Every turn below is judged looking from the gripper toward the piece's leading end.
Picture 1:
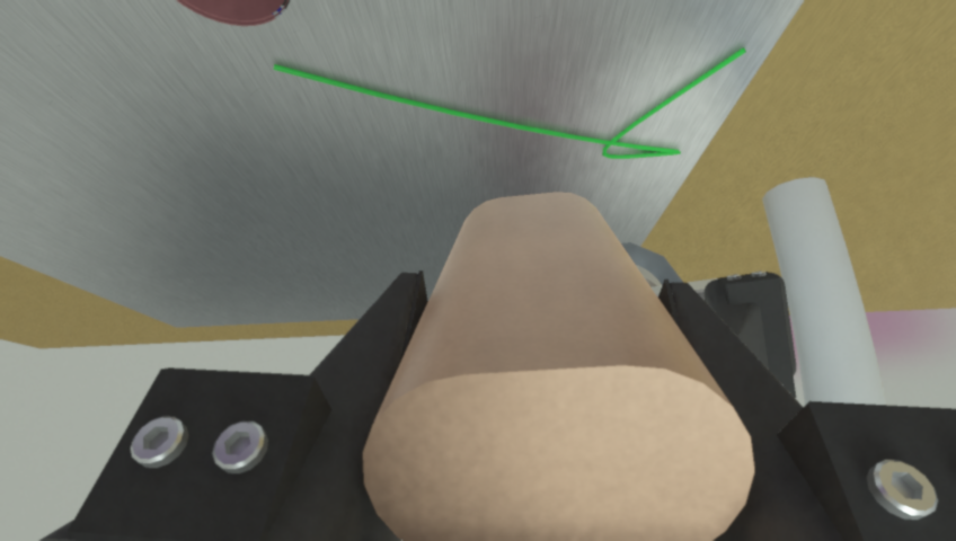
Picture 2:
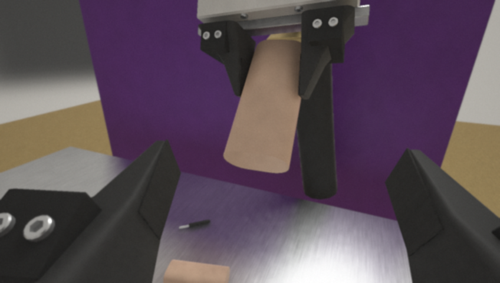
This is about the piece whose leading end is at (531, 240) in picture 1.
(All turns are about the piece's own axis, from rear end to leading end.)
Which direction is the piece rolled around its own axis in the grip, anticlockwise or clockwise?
anticlockwise

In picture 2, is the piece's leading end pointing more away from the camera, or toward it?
toward

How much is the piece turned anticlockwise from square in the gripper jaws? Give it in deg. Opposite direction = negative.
+7
